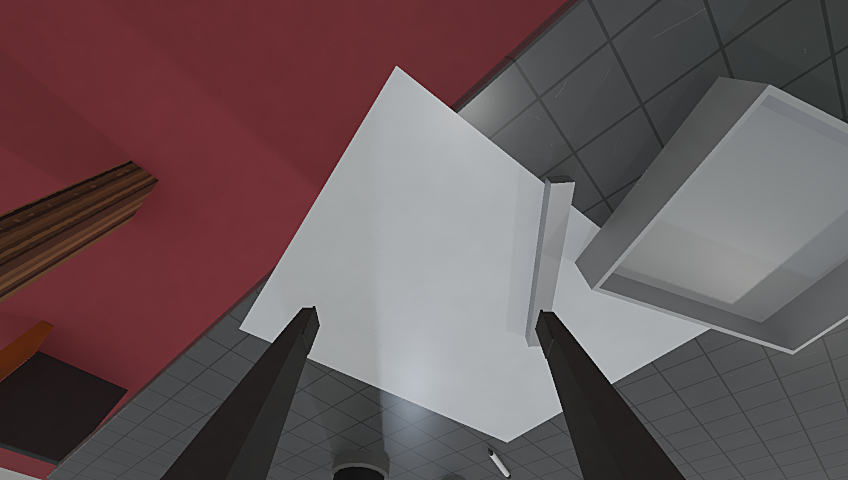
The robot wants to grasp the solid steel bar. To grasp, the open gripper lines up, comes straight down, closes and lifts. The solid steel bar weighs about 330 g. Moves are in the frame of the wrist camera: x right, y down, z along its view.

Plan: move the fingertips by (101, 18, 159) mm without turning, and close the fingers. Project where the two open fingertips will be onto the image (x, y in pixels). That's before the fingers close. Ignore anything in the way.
(479, 295) and (585, 297)

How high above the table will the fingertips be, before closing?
7 mm

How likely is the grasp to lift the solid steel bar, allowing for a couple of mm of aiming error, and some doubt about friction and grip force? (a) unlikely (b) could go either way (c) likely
c

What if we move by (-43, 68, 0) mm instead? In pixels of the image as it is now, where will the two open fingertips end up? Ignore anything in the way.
(223, 463) and (442, 468)

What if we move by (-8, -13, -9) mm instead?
(291, 289) and (525, 293)

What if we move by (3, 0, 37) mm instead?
(343, 301) and (519, 303)

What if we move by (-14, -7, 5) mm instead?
(292, 298) and (504, 302)

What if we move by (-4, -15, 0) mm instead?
(309, 282) and (529, 286)

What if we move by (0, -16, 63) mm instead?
(349, 268) and (503, 270)

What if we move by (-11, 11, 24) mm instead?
(312, 325) and (500, 328)

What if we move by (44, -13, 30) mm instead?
(415, 279) and (598, 282)
